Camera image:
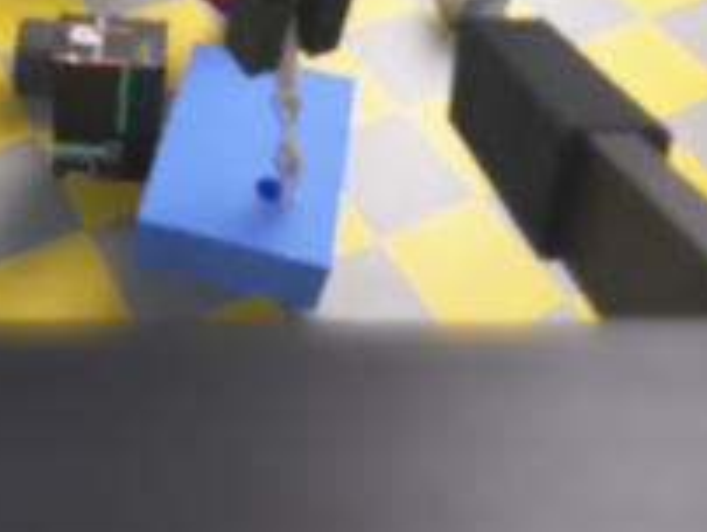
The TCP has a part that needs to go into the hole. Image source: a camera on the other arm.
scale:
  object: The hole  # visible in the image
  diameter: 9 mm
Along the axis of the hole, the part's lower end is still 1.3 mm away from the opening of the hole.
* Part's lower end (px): (287, 200)
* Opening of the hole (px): (269, 189)
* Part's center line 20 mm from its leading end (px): (286, 139)
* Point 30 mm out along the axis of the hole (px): (287, 124)
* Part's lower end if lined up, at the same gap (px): (270, 186)
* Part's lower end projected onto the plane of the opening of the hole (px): (286, 203)
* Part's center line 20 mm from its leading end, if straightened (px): (300, 158)
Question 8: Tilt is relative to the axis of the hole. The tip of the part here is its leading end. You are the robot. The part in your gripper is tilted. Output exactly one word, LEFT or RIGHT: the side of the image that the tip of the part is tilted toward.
RIGHT
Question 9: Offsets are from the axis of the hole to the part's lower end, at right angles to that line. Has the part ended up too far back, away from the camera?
No
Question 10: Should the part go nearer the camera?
No
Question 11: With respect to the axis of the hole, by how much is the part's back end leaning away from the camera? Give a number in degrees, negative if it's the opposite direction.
+20.8
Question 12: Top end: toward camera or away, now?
away
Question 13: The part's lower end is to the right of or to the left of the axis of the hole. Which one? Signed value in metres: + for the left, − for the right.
-0.0059
